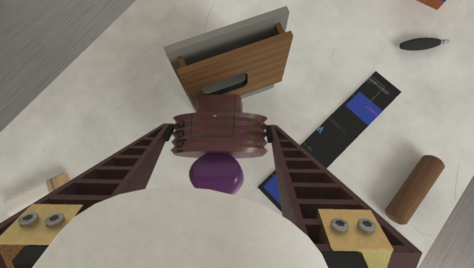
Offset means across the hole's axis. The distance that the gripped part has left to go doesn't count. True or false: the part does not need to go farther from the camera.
True

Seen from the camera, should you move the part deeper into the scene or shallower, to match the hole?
Shallower

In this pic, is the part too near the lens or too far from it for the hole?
Too far

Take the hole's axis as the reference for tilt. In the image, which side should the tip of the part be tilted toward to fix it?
Left

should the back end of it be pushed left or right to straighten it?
right

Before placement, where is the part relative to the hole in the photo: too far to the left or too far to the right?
It's too far to the left.

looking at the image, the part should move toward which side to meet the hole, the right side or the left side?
the right side
